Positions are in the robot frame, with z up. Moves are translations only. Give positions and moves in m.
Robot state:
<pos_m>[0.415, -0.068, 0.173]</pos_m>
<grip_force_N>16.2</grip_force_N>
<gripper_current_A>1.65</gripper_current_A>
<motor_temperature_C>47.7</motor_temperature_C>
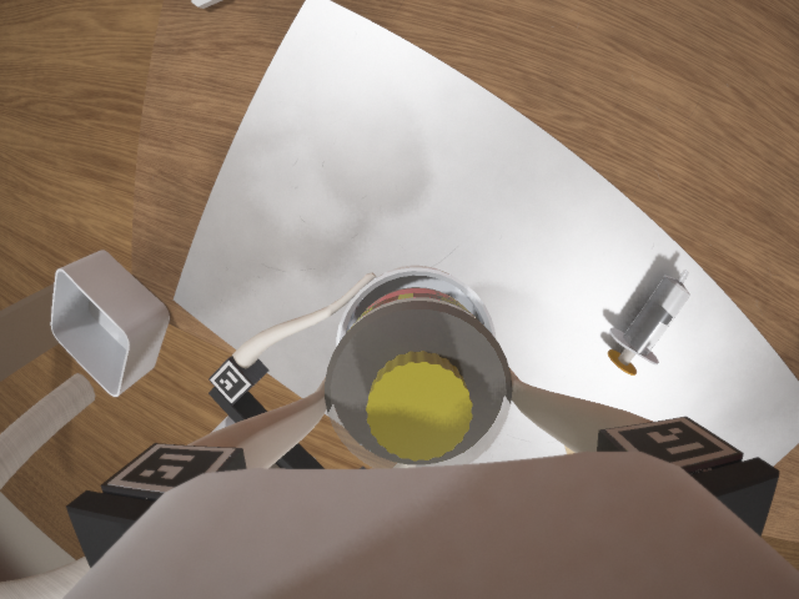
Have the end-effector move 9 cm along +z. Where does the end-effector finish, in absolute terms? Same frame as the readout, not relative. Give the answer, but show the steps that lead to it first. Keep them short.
Now at [0.415, -0.068, 0.173]
Move by [0.000, 0.000, 0.090]
x: 0.415 + 0.000 = 0.415
y: -0.068 + 0.000 = -0.068
z: 0.173 + 0.090 = 0.263
Final answer: [0.415, -0.068, 0.263]
